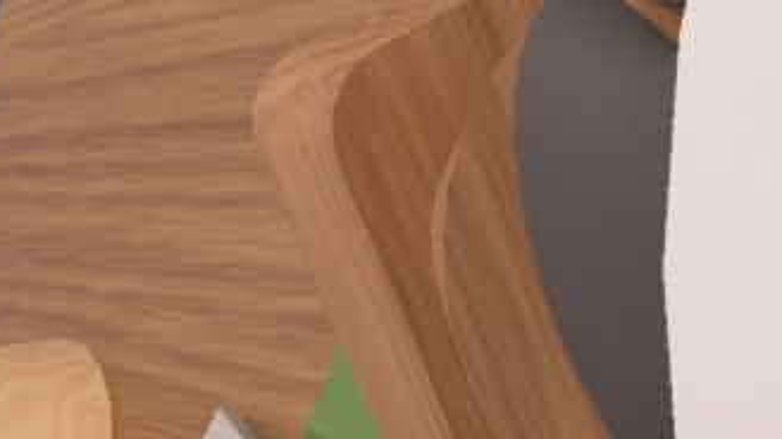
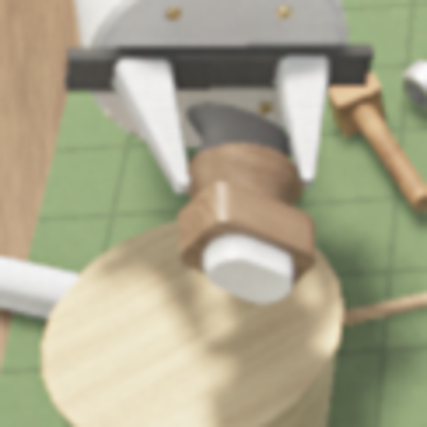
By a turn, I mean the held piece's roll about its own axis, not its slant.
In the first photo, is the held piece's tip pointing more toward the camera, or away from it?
Away
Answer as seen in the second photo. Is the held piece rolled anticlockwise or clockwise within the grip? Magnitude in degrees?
Clockwise, 28°
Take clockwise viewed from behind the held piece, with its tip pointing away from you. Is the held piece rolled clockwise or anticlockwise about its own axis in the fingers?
Anticlockwise
